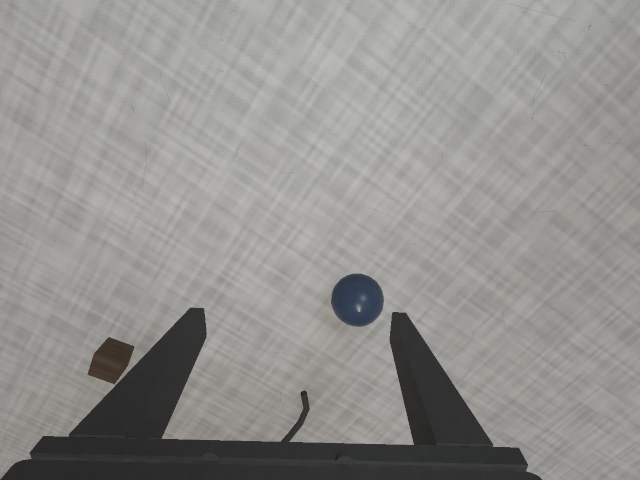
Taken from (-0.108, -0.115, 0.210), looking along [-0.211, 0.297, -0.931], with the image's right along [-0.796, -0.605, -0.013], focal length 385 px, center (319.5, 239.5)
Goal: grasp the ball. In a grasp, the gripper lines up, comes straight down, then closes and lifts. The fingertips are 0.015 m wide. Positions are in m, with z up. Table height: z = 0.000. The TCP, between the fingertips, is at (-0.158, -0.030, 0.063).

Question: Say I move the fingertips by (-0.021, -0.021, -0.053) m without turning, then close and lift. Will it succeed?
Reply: No
